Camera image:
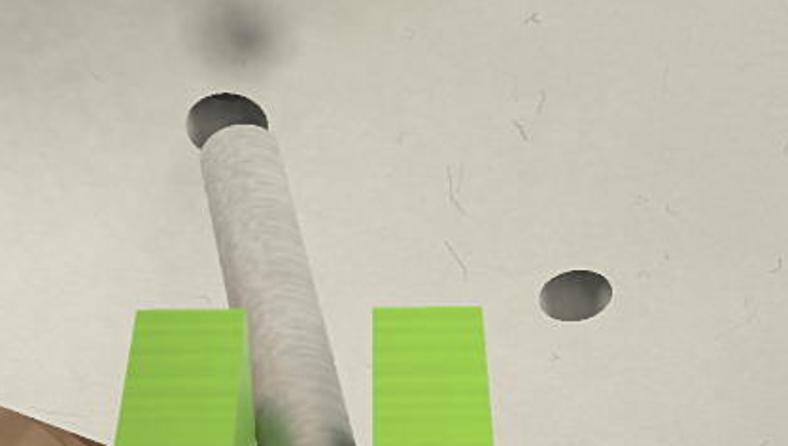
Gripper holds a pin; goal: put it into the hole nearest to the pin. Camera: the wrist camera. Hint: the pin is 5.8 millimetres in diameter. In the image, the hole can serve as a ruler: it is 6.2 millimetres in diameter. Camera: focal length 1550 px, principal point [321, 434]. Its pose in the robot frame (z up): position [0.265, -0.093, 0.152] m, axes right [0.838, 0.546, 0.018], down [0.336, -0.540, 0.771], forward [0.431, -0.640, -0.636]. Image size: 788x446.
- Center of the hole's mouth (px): [227, 126]
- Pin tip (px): [239, 156]
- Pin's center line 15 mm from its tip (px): [274, 306]
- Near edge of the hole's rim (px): [227, 92]
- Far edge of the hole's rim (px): [226, 158]
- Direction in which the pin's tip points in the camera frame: [-0.18, -0.76, 0.63]
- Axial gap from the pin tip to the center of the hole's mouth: 6.7 mm
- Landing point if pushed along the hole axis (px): [241, 97]
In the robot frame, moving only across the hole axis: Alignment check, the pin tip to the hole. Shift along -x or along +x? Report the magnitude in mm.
0.5 mm +x
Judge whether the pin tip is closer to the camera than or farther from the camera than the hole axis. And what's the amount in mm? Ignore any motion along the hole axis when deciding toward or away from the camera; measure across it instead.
2.8 mm closer
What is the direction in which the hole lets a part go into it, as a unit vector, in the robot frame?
[0.00, 0.00, -1.00]
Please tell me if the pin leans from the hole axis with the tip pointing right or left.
Left
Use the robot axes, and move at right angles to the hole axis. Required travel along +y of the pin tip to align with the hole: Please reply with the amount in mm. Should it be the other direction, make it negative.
-2.9
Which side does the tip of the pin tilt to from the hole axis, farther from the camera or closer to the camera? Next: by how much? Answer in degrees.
0.7° farther
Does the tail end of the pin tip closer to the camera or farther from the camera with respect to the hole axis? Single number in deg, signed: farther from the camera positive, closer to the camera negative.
-0.7
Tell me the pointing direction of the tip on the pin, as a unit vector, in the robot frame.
[-0.14, -0.09, -0.99]
